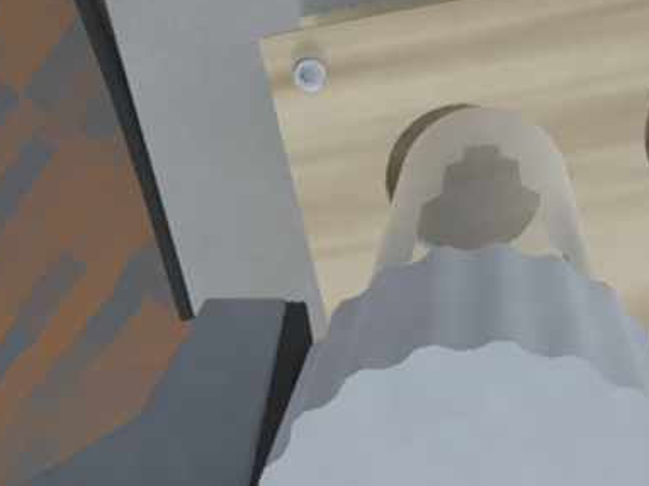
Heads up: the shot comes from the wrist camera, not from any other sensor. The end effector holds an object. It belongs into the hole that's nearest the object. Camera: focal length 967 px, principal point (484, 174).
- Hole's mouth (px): (464, 181)
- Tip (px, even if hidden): (484, 186)
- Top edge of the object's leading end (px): (484, 112)
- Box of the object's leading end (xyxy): [409, 113, 558, 256]
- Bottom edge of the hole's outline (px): (464, 256)
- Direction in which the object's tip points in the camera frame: [0.00, -0.28, 0.96]
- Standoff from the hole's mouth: 17.4 mm
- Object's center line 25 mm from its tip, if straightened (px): (483, 261)
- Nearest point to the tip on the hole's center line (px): (461, 221)
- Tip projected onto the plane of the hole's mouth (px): (484, 150)

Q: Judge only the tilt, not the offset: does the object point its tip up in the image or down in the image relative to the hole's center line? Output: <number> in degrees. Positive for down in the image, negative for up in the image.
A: -2

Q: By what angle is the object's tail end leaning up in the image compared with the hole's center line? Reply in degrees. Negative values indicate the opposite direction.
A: -2

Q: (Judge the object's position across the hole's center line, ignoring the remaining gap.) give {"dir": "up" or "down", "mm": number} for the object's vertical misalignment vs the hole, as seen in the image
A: {"dir": "up", "mm": 4.1}

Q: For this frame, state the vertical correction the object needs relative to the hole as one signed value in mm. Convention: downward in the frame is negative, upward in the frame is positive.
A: -4.1 mm
